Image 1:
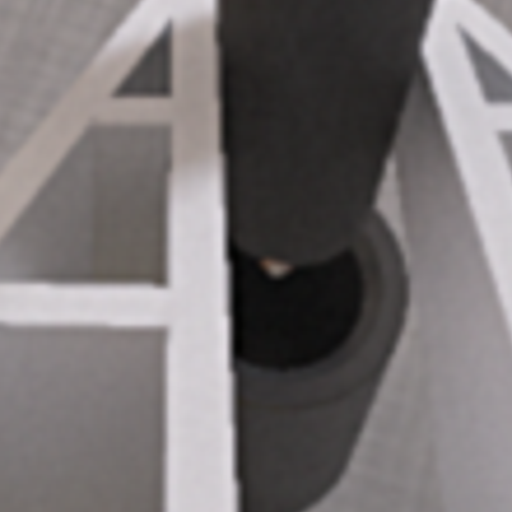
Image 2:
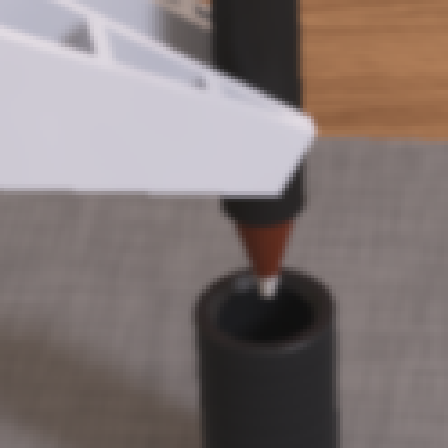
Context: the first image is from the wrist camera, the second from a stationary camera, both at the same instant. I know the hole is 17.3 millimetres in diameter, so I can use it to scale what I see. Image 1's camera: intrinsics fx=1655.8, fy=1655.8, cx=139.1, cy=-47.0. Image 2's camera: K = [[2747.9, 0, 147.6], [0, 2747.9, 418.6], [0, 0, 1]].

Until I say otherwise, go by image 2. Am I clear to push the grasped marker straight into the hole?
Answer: Yes. It's lined up and straight, so slide it straight in.
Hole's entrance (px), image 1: (279, 280)
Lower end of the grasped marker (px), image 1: (275, 265)
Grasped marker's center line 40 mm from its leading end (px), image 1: (309, 81)
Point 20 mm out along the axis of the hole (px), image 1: (294, 202)
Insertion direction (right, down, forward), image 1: [0.01, 0.51, 0.86]
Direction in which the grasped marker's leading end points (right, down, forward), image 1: [0.01, 0.51, 0.86]
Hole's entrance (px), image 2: (264, 307)
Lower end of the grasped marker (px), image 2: (267, 294)
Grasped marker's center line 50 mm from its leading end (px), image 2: (257, 58)
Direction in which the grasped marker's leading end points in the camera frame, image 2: [0.06, 0.77, 0.64]
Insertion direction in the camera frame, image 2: [0.06, 0.77, 0.64]
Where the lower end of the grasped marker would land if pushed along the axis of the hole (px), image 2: (267, 305)
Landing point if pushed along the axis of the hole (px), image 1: (274, 273)
